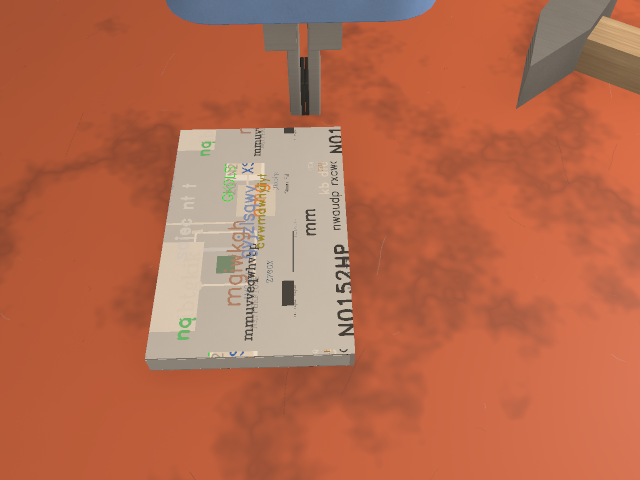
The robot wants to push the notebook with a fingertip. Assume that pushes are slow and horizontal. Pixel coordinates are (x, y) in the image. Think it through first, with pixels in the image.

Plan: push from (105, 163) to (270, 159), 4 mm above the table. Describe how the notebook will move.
Center of mass: (257, 233)
Looking along the push, its line passes 52 mm left of the center of mass.
Pushing on the left turns it clockwise.
Answer: It slides, and turns clockwise by about 30° (seen from above).
